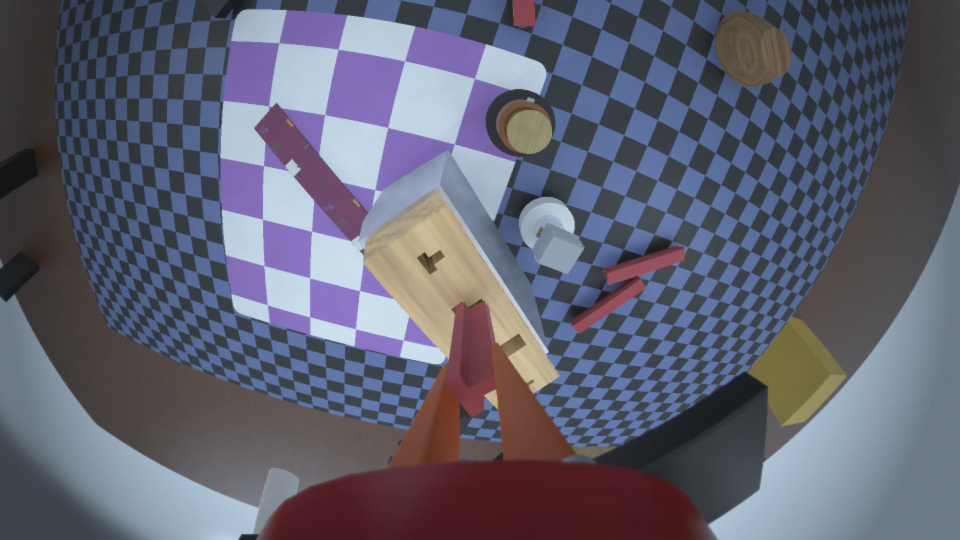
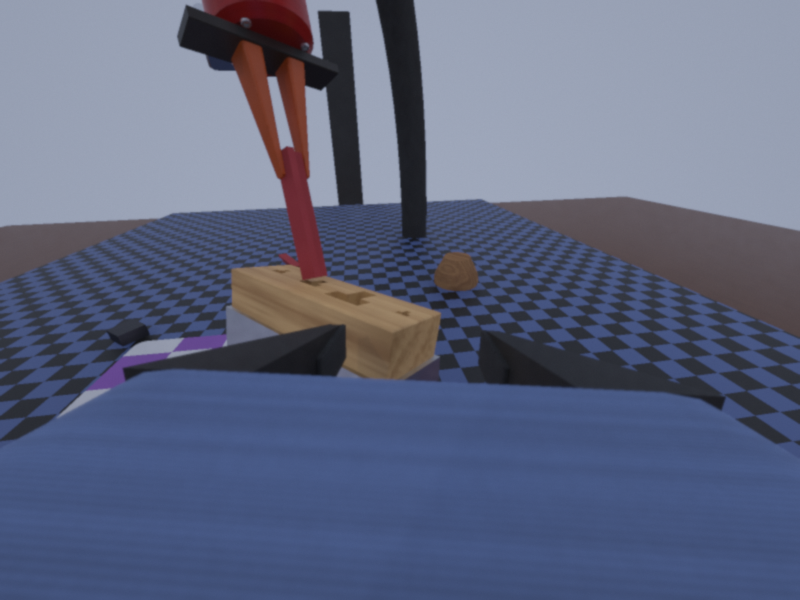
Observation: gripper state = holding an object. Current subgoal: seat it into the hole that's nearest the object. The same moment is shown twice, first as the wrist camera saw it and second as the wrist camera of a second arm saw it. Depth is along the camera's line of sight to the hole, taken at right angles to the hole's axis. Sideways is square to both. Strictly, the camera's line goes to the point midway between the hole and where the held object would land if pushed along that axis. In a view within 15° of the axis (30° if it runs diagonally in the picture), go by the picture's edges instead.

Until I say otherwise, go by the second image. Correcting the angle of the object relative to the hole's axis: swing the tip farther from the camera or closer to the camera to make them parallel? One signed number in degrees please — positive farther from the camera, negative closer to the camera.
13
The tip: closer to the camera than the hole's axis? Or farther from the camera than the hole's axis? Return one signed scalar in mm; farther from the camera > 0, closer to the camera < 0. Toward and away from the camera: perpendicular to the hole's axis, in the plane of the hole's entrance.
2.0
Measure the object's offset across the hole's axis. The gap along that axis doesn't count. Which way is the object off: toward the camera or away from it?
Away from the camera, 2.0 mm.
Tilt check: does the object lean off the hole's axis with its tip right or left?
Right
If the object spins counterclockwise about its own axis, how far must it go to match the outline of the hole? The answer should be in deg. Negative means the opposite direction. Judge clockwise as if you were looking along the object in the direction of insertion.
2
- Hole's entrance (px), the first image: (471, 311)
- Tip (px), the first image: (474, 310)
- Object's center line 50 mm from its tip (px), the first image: (477, 350)
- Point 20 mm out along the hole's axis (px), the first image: (482, 333)
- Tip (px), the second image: (317, 277)
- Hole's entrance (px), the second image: (316, 282)
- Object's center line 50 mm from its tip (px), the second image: (300, 198)
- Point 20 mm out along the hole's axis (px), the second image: (317, 251)
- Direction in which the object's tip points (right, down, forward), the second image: [0.18, 0.98, 0.11]
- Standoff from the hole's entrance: 2.8 mm
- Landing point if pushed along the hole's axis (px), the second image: (317, 281)
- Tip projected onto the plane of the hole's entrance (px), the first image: (473, 307)
